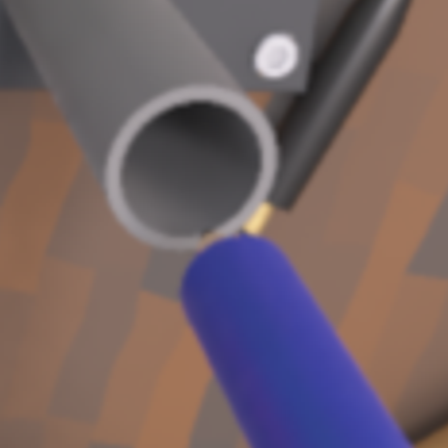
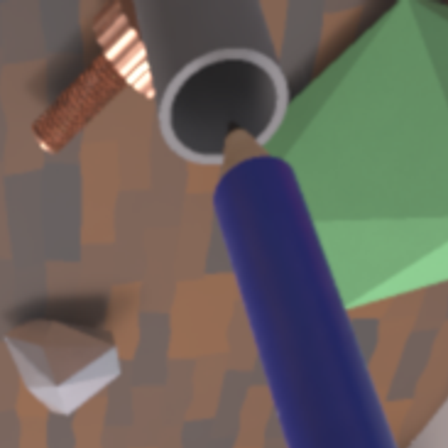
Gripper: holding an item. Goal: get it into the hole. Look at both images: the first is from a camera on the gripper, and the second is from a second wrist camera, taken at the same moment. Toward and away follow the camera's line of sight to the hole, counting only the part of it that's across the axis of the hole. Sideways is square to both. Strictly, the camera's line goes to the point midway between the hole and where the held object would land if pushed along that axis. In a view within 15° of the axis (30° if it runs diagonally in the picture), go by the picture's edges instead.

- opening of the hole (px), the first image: (191, 170)
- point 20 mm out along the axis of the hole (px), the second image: (249, 207)
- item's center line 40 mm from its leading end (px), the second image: (310, 356)
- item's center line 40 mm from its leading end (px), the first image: (313, 423)
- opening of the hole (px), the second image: (223, 109)

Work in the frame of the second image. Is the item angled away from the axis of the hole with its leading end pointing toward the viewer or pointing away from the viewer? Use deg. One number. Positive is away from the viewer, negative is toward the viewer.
-2

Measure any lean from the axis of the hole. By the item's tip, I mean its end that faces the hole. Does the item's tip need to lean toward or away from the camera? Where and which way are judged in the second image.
It needs to lean away from the camera.
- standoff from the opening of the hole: 8.2 mm
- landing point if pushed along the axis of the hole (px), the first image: (186, 203)

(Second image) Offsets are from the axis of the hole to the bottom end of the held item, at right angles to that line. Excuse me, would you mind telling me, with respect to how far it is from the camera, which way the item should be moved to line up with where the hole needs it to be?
Farther from the camera

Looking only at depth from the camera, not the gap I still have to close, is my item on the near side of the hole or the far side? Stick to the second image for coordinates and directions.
It's on the near side.
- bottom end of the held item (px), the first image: (206, 235)
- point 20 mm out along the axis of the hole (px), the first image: (244, 250)
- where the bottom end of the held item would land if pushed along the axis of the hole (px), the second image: (221, 85)
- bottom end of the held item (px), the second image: (231, 124)

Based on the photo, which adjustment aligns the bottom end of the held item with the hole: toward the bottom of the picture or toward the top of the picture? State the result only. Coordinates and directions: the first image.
up

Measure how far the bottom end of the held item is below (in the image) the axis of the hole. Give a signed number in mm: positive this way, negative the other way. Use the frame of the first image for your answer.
3.5
